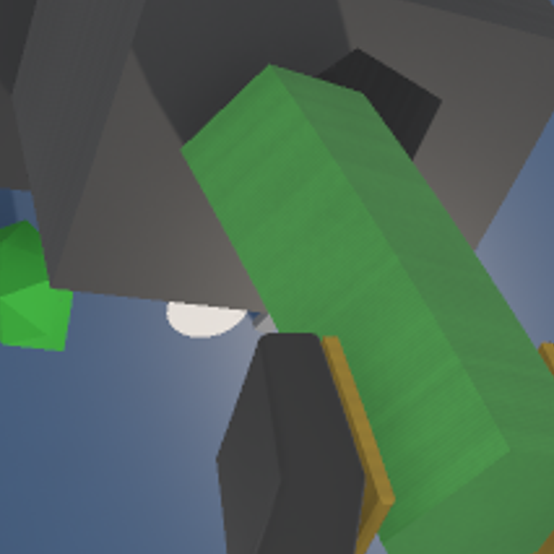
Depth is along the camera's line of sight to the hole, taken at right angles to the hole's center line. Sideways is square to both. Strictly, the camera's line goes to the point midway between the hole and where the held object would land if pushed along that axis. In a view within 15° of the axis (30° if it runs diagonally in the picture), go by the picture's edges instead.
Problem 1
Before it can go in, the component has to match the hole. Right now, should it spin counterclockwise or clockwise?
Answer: clockwise

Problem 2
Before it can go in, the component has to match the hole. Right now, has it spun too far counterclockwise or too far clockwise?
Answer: counterclockwise

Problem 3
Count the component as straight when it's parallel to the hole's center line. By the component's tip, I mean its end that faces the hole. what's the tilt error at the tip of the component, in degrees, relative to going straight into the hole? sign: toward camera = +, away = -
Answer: +6°

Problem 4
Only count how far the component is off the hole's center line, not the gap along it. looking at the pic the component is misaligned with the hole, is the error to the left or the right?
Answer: to the left

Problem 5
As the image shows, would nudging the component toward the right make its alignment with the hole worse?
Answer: No

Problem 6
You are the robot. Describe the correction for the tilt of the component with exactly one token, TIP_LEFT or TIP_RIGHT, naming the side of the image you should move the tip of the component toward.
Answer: TIP_RIGHT
